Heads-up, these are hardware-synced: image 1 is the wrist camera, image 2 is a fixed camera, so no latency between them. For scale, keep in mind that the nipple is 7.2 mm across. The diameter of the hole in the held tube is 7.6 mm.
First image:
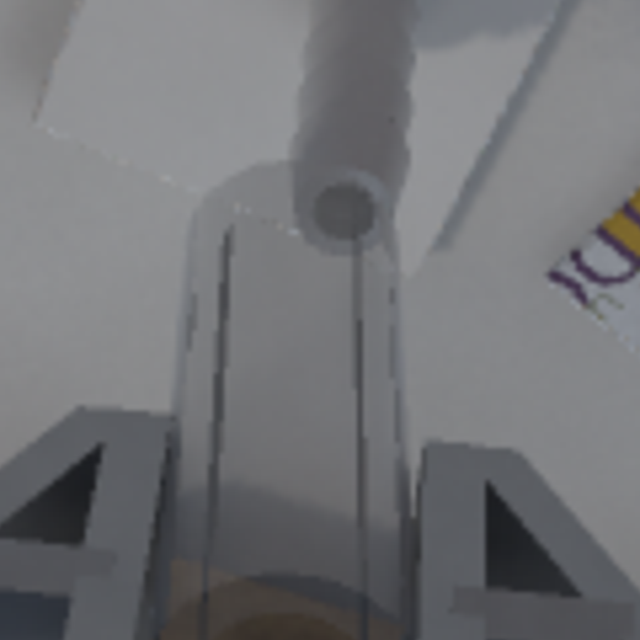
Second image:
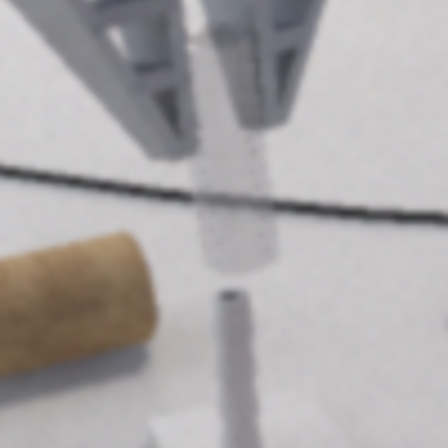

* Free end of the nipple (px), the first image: (344, 212)
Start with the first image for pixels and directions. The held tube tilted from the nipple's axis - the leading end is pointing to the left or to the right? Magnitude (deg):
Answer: Left, 3°
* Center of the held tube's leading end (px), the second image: (242, 259)
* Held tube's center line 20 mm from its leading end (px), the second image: (225, 139)
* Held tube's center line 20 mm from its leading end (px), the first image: (287, 465)
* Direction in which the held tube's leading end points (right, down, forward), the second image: [0.11, 0.84, 0.53]
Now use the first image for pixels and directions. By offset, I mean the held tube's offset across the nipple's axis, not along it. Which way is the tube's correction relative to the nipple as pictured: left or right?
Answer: Right
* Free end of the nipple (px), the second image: (230, 295)
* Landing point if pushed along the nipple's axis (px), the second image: (244, 290)
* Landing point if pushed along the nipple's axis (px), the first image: (296, 208)
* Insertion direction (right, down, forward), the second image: [0.04, 0.84, 0.54]
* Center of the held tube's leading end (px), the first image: (290, 253)
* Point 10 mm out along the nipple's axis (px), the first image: (336, 297)
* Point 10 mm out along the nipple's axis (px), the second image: (227, 237)
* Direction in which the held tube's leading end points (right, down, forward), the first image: [0.05, -0.62, 0.78]
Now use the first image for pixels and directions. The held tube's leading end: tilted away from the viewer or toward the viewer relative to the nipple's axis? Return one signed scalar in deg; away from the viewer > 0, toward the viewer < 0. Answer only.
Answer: -3
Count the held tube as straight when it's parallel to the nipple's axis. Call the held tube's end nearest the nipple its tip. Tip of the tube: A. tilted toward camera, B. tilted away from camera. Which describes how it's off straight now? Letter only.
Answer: A
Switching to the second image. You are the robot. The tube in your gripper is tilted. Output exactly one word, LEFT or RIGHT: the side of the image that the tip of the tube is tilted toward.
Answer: RIGHT
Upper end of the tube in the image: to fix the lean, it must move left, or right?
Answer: right
